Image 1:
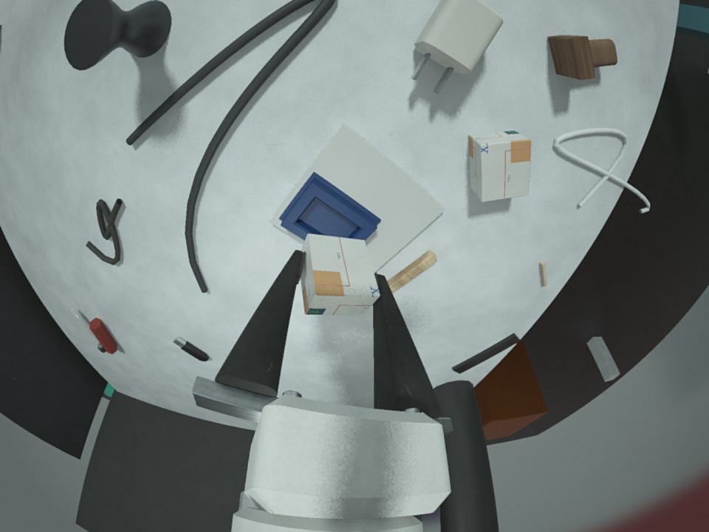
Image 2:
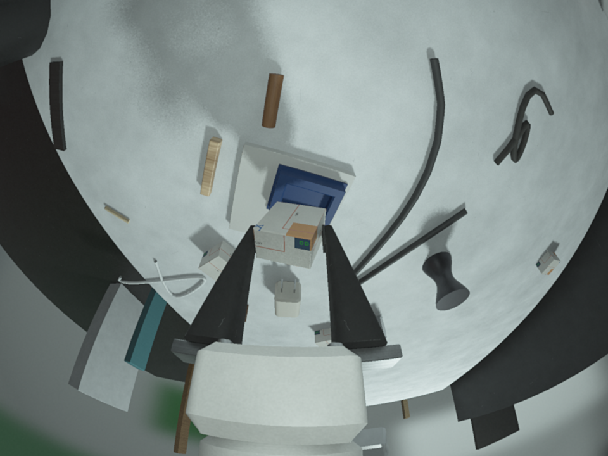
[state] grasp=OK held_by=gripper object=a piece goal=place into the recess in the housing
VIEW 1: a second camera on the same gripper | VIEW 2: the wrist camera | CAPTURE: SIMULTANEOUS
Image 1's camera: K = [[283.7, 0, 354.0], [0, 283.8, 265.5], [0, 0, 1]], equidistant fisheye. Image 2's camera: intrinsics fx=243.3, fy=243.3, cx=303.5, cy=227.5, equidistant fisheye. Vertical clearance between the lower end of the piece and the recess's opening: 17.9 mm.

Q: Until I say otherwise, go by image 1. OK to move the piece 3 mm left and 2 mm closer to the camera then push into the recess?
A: Not yet. Tilt the piece's back end 13° left and 13° closer to the camera, pivoting on its leading end. Turn it 18° clockwise, as seen from its back end. Then make that move, and slide it straight in.
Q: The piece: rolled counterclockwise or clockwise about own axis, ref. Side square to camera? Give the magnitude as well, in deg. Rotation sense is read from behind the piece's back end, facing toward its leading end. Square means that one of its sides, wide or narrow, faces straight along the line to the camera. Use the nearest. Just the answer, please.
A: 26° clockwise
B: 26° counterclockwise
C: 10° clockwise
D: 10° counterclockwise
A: A
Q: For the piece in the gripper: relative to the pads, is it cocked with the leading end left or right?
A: Left
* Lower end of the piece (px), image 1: (330, 248)
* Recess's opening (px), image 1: (328, 226)
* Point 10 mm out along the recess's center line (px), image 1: (326, 236)
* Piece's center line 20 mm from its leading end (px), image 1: (336, 279)
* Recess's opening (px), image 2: (305, 203)
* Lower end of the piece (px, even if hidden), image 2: (300, 218)
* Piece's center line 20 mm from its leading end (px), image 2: (290, 234)
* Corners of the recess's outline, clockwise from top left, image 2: (287, 184), (333, 197), (322, 220), (279, 209)
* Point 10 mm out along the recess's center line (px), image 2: (305, 212)
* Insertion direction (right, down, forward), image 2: [0.00, -0.65, 0.76]
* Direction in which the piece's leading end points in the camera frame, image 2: [0.27, -0.49, 0.83]
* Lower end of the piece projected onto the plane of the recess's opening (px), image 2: (301, 202)
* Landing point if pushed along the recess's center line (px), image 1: (332, 229)
